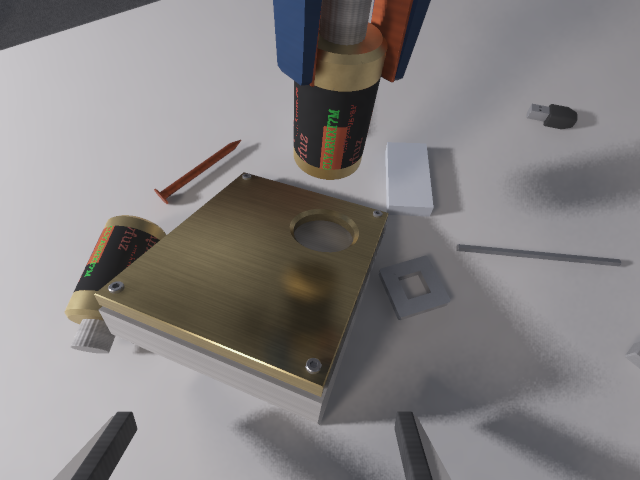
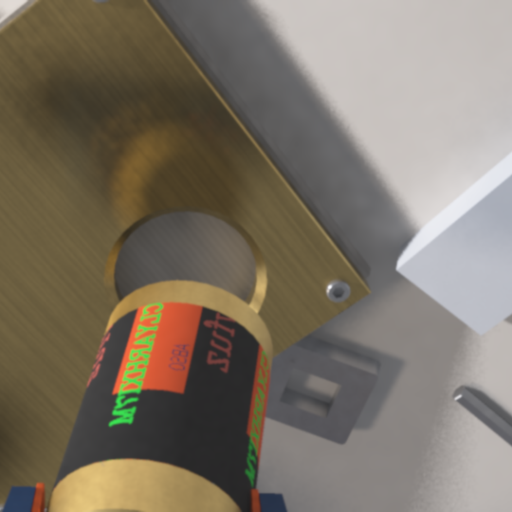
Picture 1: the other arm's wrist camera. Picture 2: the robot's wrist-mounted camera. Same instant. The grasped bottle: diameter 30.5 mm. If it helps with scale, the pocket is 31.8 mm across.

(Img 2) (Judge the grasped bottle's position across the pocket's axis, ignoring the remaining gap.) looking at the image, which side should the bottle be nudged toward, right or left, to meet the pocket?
left

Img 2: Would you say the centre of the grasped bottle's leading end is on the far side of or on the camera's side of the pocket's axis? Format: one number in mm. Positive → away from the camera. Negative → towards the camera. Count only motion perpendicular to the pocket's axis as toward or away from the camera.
-6

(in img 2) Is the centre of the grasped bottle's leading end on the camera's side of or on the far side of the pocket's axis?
camera's side

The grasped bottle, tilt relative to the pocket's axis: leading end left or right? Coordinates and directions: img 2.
right

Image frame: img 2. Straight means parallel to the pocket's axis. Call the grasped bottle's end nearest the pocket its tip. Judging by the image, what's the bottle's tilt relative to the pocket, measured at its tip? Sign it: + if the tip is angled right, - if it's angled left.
9.5°

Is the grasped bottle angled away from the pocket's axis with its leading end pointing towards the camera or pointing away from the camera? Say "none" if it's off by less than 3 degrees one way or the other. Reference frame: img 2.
towards

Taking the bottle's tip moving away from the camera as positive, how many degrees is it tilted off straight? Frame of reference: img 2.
-13.2°
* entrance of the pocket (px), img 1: (324, 228)
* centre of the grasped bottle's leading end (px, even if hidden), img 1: (327, 158)
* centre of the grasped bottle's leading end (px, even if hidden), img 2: (190, 338)
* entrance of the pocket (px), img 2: (185, 282)
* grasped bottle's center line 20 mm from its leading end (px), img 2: (172, 418)
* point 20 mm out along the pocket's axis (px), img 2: (186, 325)
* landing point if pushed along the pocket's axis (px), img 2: (189, 257)
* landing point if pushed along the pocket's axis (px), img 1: (319, 222)

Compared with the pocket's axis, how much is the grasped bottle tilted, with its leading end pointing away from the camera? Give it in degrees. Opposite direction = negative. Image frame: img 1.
16.2
